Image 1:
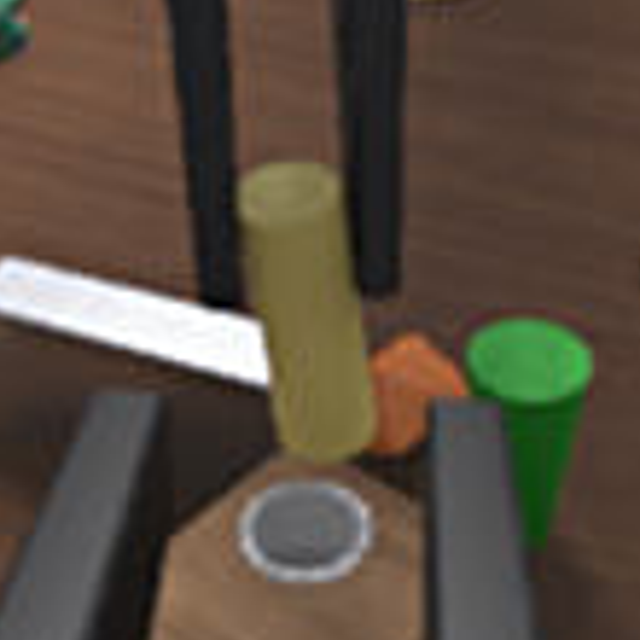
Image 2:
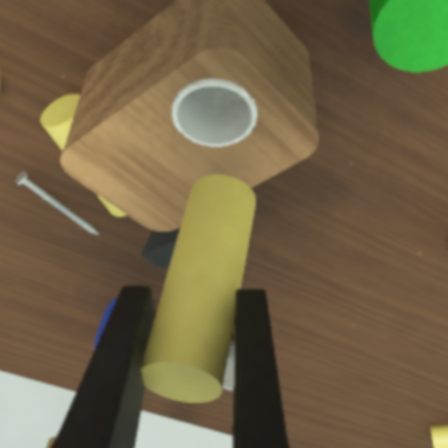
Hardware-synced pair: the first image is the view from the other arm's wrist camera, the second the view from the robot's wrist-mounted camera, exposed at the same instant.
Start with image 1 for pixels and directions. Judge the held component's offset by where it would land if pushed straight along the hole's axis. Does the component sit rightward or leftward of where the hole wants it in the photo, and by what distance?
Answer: Rightward, 3.7 mm
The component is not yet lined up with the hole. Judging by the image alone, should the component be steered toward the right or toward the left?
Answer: Toward the left
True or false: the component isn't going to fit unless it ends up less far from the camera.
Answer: False
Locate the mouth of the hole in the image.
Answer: x=305, y=527
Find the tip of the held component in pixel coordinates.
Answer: x=328, y=427
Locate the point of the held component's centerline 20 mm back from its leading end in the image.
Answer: x=311, y=333
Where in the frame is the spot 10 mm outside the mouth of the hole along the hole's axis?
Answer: x=305, y=484
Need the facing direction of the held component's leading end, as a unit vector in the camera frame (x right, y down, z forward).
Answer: [0.10, 0.84, 0.54]
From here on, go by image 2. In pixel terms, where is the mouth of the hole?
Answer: x=214, y=116
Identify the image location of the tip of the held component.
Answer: x=223, y=197
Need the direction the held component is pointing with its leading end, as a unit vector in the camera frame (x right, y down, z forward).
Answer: [0.15, -0.71, 0.69]
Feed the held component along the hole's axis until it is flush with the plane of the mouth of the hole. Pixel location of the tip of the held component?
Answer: x=226, y=126
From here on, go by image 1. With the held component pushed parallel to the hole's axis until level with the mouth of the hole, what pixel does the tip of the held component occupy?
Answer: x=327, y=540
